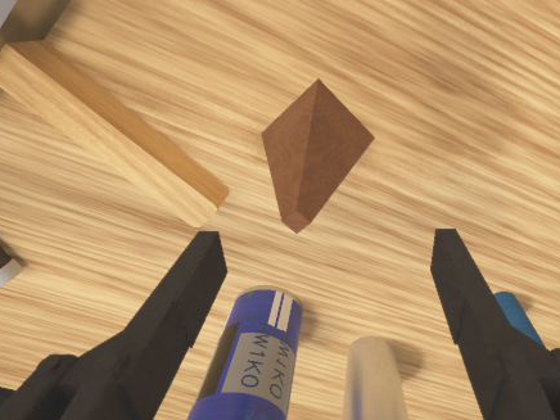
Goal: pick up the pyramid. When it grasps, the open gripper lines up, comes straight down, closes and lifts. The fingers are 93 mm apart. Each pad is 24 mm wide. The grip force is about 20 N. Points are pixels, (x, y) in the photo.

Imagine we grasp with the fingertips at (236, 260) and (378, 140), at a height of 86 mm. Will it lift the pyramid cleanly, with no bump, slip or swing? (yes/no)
yes
